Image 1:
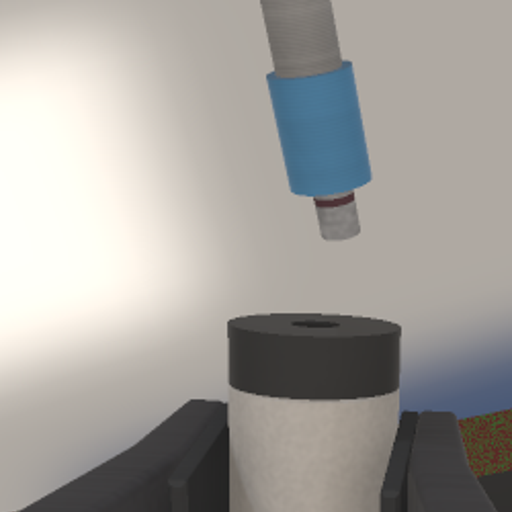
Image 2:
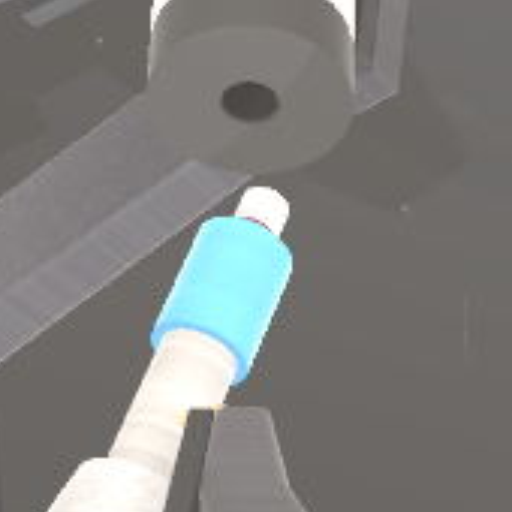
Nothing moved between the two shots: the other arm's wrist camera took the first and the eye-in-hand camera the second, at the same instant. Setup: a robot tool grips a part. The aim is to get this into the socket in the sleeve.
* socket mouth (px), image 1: (315, 324)
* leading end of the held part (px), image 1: (341, 234)
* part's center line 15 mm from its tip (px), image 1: (313, 89)
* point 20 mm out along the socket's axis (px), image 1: (317, 131)
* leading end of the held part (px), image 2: (266, 202)
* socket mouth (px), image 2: (250, 103)
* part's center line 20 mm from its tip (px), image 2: (186, 383)
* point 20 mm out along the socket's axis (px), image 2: (242, 281)
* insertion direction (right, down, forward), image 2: [0.00, -0.88, 0.48]
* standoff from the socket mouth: 9.7 mm
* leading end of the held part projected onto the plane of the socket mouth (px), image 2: (269, 119)
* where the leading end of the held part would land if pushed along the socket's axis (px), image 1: (340, 325)
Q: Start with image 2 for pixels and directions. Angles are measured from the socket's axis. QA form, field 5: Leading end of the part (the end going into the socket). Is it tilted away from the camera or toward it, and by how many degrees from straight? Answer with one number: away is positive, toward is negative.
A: -2°
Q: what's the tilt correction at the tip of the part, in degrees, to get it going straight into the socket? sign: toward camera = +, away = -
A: -2°
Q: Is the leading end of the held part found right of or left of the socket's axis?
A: right
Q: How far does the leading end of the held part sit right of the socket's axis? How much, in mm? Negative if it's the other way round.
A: 1.8
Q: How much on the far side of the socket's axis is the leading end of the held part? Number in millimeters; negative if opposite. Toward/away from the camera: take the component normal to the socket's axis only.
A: 1.9
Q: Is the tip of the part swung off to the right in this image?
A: Yes.
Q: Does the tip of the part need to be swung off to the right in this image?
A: No.
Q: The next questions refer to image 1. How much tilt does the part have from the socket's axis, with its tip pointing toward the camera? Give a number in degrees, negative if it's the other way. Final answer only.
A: -14
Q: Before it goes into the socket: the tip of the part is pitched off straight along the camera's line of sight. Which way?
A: Away from the lens
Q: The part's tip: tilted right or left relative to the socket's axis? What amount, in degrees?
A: right, 12 degrees
